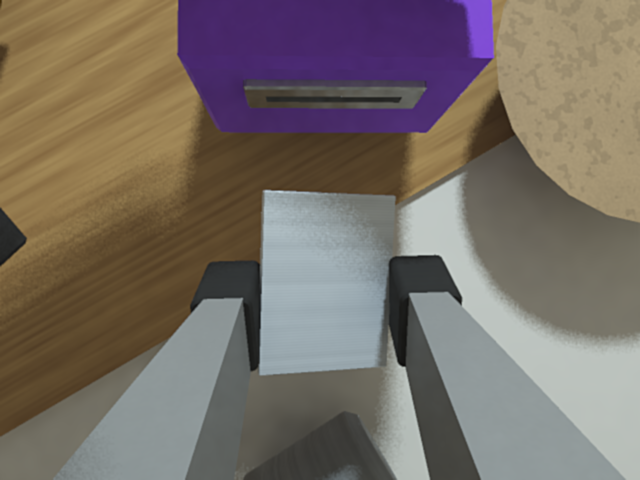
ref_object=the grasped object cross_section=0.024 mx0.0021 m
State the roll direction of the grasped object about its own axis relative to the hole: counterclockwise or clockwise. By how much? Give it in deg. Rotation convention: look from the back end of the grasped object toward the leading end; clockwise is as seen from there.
clockwise, 15°

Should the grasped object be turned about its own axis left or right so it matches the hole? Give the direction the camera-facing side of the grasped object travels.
left

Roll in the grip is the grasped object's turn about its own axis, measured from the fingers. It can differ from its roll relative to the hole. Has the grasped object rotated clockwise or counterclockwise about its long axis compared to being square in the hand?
clockwise

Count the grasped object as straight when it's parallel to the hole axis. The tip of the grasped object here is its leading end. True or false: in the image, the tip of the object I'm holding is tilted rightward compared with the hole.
True

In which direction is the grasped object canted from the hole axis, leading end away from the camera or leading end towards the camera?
towards

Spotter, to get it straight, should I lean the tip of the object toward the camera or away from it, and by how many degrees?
Away from the camera, 10°

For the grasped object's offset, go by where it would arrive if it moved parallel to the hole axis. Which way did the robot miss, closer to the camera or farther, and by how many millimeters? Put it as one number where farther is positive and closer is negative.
-2.8 mm

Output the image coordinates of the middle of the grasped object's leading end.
[330, 193]

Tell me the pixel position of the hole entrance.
[333, 99]

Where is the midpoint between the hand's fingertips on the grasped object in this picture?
[325, 291]

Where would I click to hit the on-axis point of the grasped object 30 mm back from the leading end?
[324, 358]

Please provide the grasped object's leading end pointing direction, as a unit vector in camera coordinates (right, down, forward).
[0.04, -0.99, -0.09]

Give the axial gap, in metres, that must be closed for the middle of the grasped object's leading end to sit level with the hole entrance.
0.0179 m

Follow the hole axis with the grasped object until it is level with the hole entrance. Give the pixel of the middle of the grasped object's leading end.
[329, 94]

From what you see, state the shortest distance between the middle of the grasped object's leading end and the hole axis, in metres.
0.0029 m
